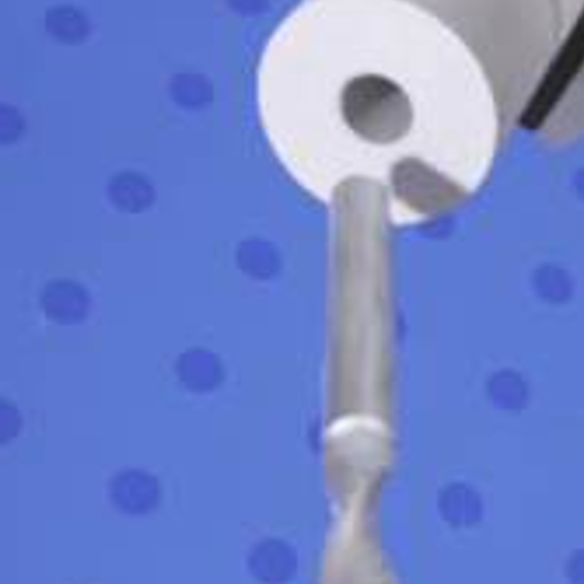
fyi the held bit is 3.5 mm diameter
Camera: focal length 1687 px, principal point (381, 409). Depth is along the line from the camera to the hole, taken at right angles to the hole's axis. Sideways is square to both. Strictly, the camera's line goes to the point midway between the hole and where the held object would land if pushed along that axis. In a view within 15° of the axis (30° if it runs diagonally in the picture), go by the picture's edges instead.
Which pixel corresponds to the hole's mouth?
(374, 112)

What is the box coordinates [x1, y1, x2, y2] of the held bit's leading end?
[329, 171, 390, 223]

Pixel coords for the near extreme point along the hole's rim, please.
(394, 85)

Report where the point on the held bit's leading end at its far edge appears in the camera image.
(345, 220)

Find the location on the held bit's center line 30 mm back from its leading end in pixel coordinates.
(358, 560)

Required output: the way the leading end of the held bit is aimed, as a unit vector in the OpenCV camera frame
[-0.01, -0.62, 0.79]

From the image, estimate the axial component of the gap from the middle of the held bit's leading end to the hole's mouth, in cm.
0.55 cm

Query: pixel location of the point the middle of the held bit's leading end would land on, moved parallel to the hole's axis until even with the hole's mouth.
(391, 152)

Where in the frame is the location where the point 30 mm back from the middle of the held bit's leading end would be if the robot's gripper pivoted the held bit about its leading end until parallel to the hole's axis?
(128, 528)

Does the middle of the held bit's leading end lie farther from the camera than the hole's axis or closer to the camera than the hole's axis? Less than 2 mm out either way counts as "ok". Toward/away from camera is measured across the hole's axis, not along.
ok

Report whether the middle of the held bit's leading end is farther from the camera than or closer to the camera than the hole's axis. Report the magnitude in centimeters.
farther, 0.16 cm

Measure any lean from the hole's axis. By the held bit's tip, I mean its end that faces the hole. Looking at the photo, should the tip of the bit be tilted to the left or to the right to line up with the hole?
To the right.

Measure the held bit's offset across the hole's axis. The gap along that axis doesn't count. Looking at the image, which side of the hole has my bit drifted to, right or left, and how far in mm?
Right, 2.2 mm

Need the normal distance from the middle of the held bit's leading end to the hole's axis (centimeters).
0.27 cm
